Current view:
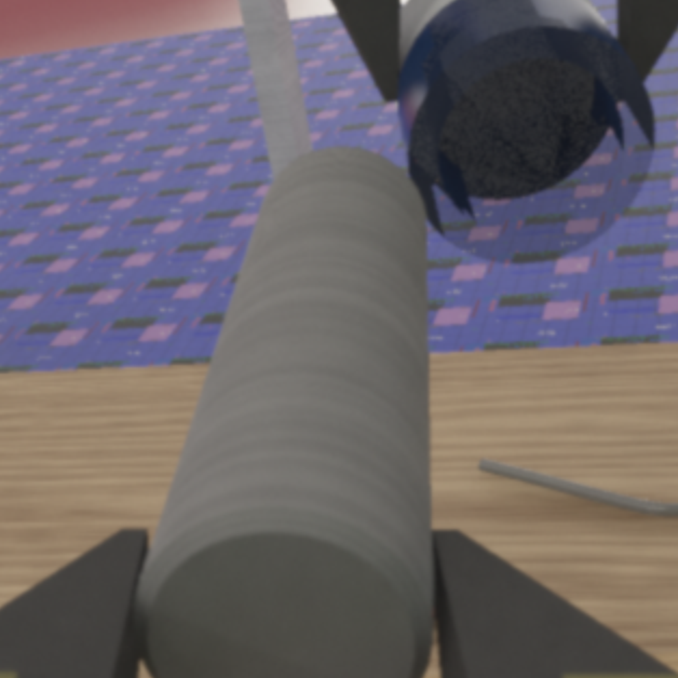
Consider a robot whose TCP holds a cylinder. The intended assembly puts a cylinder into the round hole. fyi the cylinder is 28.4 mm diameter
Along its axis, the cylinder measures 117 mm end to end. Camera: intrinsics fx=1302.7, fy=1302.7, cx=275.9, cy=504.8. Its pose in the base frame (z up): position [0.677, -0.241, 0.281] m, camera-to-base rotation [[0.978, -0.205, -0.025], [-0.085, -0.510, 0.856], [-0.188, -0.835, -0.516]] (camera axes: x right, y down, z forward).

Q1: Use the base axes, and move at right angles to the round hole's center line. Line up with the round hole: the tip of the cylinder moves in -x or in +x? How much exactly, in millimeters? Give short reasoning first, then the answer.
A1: Move right ≈ 33.5 mm, along [0.99, -0.12, 0.09]
Move away from the camera ≈ 0.0 mm, along [0.10, 0.07, -0.99]
x: 33.5 × 0.99 + 0.0 × 0.1 = 33.2 mm
Final answer: 33.2 mm +x
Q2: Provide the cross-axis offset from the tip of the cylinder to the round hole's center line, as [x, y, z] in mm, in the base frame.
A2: [33.2, -3.9, 3.0]
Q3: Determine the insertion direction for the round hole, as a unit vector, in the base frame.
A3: [0.11, 0.99, 0.08]
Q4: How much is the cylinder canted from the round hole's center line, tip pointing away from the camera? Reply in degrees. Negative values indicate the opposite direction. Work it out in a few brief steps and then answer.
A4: Tip at (342, 226)
50 mm back along its center line: (324, 348)
If it were straight, that would be at (354, 378)
The difference has a component of 34.4 px toward the camera
At about 6.36 px/mm, that's 34.4 / 6.36 = 5.4 mm
Its tail end leans asin(5.4 / 50) = 6° that way, so its tip points away from the camera
Final answer: 6
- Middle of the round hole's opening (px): (530, 151)
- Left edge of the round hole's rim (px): (440, 175)
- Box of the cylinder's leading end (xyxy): [270, 153, 416, 295]
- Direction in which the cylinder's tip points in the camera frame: [0.09, -0.52, 0.85]
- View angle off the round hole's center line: 23 degrees
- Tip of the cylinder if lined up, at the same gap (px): (539, 174)
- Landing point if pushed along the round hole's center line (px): (340, 202)
